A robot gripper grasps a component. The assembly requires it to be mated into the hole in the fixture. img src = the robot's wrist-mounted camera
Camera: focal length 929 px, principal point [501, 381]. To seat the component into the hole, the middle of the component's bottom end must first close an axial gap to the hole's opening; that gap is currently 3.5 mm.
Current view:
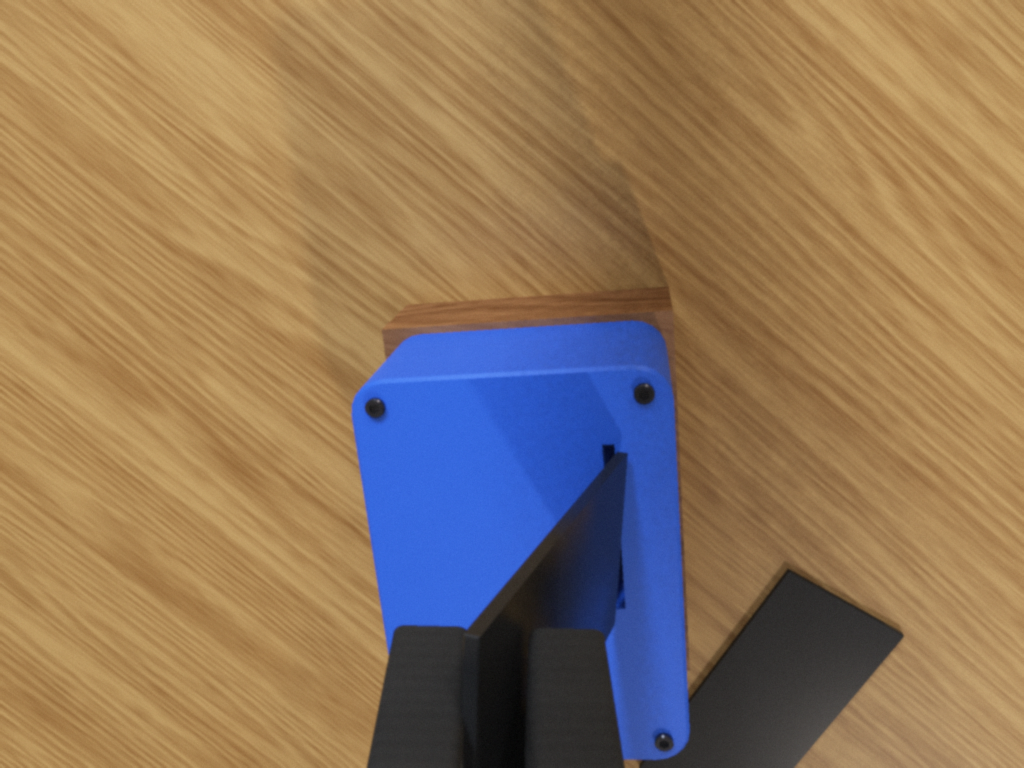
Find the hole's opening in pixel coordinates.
[614, 529]

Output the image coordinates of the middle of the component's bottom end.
[616, 539]

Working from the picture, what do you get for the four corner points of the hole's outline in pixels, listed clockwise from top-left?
[602, 444], [614, 444], [625, 609], [613, 609]

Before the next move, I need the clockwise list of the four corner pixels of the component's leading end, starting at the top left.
[617, 451], [628, 452], [615, 623], [605, 621]

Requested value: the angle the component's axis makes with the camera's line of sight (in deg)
25°

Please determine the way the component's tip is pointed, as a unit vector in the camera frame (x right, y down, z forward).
[0.35, -0.20, 0.92]

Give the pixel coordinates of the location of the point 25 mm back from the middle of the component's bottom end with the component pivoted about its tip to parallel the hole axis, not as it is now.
[614, 606]

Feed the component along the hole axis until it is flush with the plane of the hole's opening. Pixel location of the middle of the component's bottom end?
[616, 531]

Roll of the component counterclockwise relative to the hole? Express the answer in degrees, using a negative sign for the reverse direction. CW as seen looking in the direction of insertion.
-7

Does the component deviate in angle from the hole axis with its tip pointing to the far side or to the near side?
Far side

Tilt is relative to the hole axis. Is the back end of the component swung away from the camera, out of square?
No

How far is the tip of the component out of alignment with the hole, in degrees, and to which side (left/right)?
13 degrees, right

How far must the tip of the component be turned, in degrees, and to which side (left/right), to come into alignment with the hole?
13 degrees, left

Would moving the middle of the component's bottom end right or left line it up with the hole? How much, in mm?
Left, 1 mm

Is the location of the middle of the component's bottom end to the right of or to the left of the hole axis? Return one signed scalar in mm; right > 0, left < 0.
1

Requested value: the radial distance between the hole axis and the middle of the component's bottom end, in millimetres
1 mm

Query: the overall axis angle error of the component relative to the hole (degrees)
14°
